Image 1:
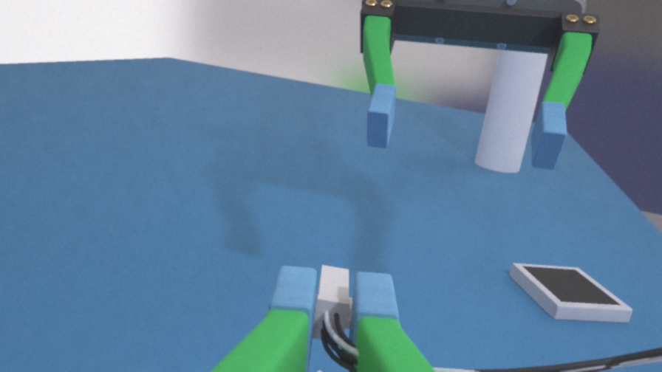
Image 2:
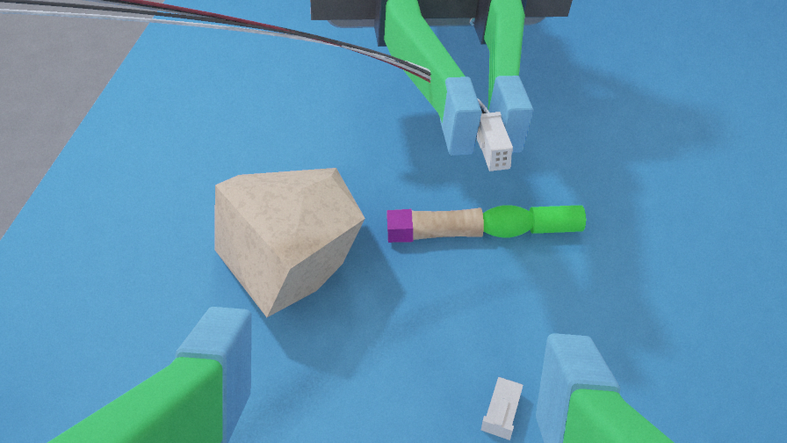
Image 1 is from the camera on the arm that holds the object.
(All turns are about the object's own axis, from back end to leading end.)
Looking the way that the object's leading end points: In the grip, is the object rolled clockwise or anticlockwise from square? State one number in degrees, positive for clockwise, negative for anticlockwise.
6

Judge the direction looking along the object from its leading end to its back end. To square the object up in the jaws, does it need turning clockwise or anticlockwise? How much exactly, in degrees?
Clockwise, 6°

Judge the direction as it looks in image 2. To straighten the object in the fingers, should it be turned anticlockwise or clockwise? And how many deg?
Clockwise, 6°

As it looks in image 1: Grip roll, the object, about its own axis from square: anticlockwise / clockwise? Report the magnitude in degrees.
Clockwise, 6°
